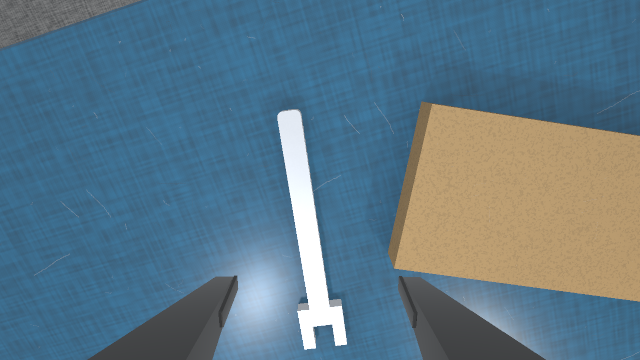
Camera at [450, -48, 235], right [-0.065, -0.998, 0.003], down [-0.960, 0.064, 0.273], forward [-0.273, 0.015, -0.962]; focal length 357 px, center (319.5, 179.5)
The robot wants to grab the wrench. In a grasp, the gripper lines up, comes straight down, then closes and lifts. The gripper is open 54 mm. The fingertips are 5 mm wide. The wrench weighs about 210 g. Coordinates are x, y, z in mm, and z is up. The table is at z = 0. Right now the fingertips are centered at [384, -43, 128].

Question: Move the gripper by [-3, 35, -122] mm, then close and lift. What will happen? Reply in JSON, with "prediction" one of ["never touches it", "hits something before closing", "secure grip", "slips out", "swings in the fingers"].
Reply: {"prediction": "hits something before closing"}

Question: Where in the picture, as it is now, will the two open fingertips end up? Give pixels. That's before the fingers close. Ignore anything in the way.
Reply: [226, 189] and [307, 190]

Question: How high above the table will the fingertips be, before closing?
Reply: 6 mm

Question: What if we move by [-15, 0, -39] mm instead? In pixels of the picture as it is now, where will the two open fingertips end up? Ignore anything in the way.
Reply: [260, 263] and [380, 264]

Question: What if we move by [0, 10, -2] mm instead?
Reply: [211, 280] and [368, 280]

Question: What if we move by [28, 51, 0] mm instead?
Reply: [66, 212] and [236, 213]

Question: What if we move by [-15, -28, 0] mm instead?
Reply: [324, 316] and [479, 316]

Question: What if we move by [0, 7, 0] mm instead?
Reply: [218, 283] and [378, 283]

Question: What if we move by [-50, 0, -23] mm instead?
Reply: [263, 353] and [387, 354]

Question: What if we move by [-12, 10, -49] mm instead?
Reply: [242, 249] and [355, 249]

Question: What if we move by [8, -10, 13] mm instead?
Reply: [259, 280] and [442, 280]
